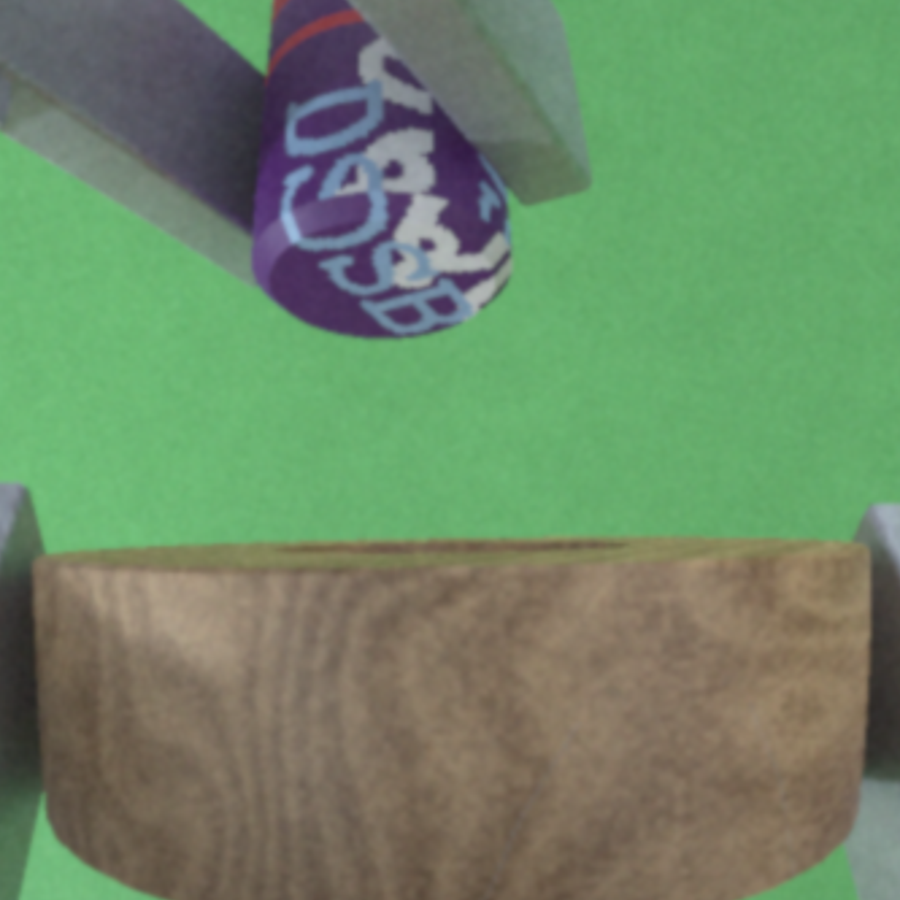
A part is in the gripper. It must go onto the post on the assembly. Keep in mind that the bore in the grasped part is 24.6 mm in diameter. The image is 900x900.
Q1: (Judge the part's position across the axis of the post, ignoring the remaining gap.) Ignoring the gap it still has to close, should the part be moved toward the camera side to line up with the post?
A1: Yes

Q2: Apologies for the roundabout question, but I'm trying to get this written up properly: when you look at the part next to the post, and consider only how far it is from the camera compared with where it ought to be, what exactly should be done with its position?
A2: Move it closer to the camera

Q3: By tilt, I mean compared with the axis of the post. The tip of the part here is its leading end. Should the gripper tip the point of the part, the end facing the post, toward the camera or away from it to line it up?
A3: Away from it

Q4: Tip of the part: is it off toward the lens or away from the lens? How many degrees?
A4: Toward the lens, 19°

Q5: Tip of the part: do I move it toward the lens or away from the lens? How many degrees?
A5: Away from the lens, 19°

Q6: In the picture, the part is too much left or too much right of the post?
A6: Too much right

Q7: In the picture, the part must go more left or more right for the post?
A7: More left

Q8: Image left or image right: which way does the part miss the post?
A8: Image right
